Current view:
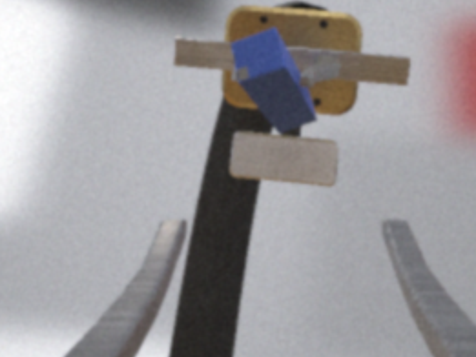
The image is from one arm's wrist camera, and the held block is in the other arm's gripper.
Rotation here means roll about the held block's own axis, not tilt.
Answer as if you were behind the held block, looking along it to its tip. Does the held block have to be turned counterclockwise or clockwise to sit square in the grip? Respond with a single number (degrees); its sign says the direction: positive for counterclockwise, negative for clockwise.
20
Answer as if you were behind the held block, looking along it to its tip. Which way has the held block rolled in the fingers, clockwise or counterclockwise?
clockwise
